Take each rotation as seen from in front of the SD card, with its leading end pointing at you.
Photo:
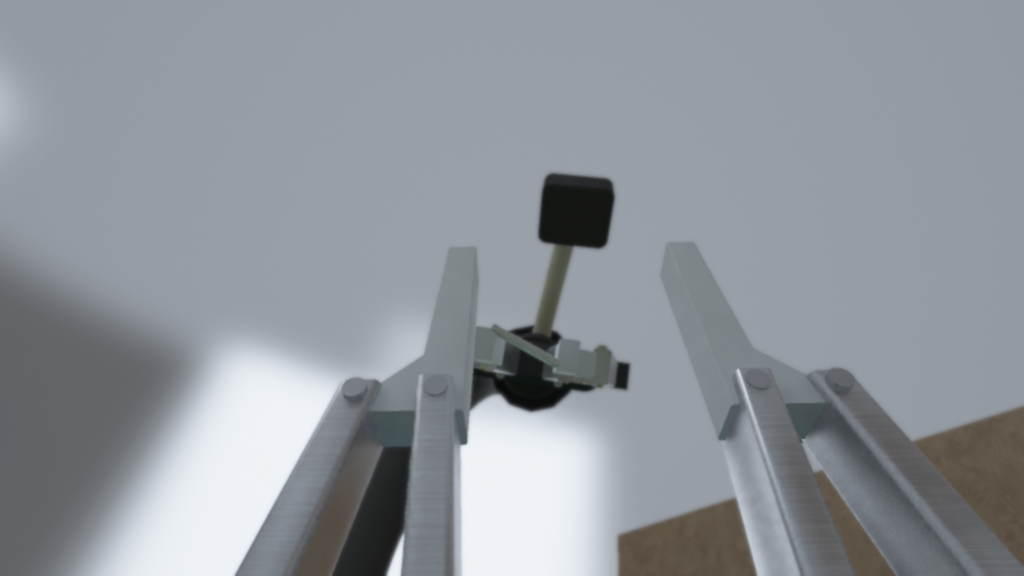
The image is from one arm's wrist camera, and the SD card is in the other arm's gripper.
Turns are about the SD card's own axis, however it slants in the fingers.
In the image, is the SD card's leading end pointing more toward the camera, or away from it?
toward
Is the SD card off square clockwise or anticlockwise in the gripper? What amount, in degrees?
21 degrees clockwise
